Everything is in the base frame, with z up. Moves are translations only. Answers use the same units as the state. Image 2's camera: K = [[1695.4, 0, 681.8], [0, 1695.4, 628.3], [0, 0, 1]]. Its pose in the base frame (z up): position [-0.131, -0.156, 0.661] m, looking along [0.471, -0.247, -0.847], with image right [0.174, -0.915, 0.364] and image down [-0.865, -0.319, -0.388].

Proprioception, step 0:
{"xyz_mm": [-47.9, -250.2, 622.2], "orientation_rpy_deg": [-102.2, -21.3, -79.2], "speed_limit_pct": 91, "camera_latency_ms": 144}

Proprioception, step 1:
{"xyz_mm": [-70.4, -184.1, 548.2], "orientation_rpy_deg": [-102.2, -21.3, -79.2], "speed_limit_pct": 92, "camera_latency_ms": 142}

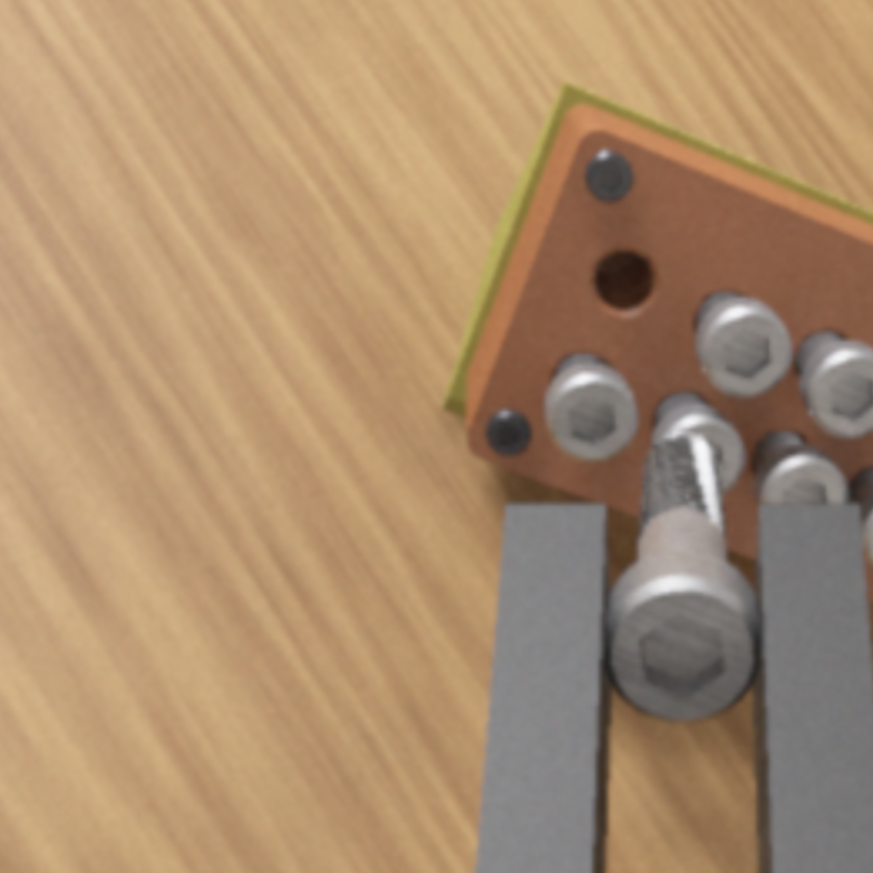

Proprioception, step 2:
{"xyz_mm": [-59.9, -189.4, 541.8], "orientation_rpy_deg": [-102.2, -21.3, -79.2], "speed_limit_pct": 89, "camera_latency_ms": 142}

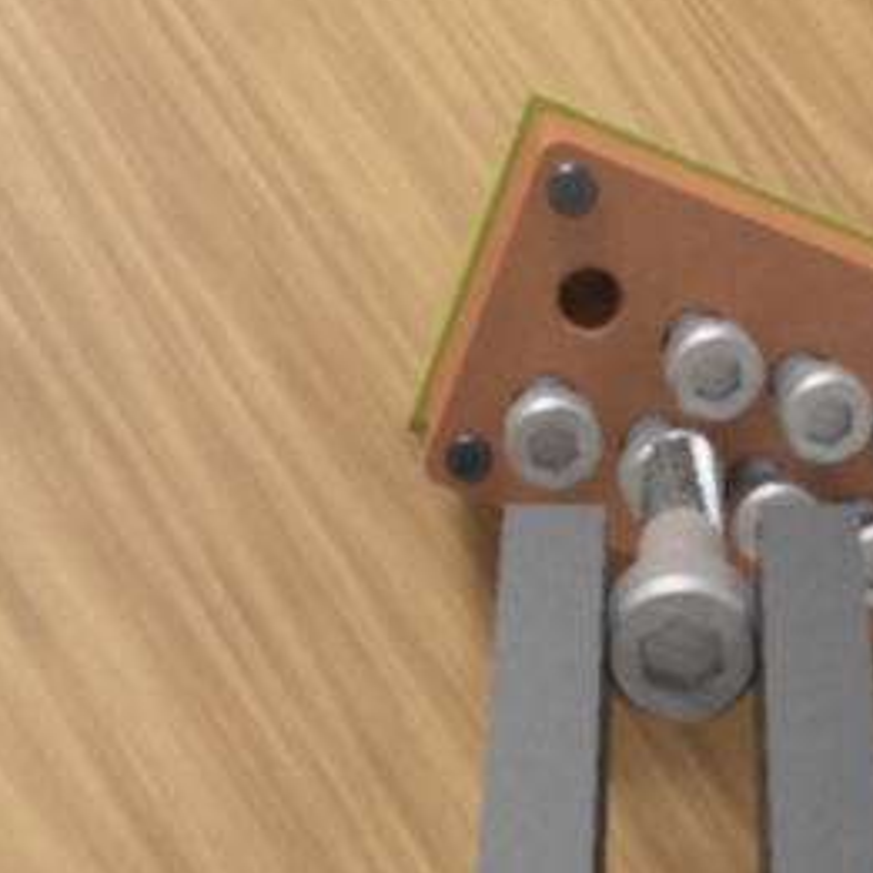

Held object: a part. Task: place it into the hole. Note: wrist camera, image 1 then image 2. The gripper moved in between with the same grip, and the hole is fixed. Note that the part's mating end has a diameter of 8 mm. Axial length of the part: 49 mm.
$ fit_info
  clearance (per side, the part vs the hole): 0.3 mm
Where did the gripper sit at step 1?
[-70.4, -184.1, 548.2]
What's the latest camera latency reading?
142 ms
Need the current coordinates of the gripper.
[-59.9, -189.4, 541.8]
